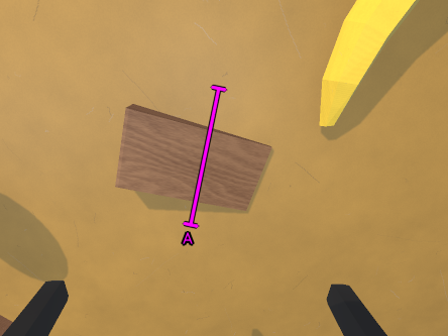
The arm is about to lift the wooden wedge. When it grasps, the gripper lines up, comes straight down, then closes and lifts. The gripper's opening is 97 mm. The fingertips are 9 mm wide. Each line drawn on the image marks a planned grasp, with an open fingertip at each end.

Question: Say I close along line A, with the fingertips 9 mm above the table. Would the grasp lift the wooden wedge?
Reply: Yes
